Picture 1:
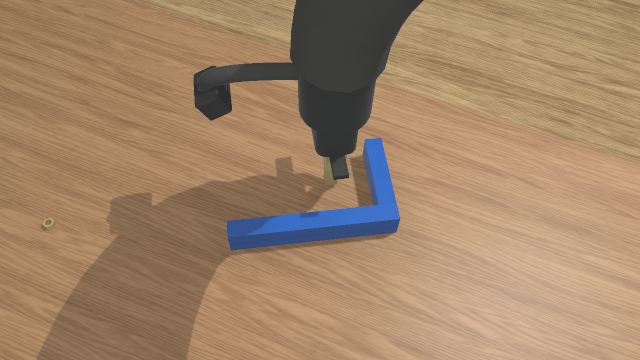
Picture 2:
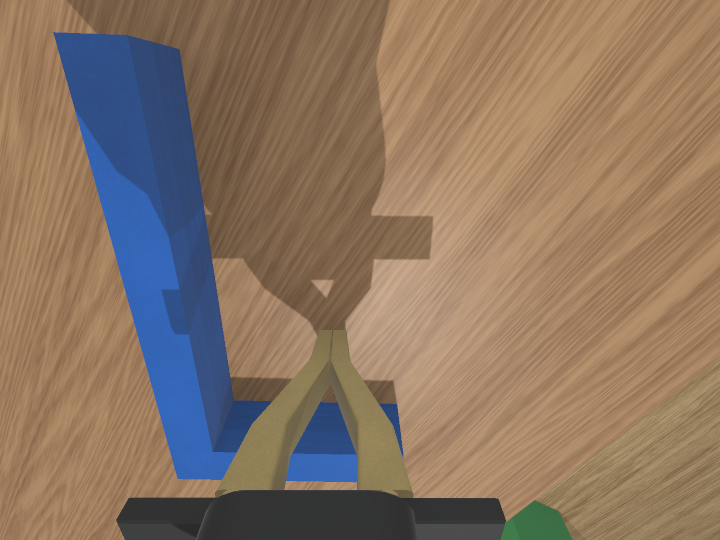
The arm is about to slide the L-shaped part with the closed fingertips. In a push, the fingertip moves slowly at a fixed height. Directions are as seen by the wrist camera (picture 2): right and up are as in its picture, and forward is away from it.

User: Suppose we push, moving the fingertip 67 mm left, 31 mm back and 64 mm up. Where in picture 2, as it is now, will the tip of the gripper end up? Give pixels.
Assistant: [131, 173]

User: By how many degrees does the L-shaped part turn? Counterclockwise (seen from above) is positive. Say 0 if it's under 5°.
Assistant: 16

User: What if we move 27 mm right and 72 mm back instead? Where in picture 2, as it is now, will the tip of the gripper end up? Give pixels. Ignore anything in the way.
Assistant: [426, 405]

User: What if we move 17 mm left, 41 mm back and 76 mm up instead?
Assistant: [268, 126]

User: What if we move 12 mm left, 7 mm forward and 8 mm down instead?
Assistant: [307, 356]

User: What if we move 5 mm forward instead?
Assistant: [334, 340]
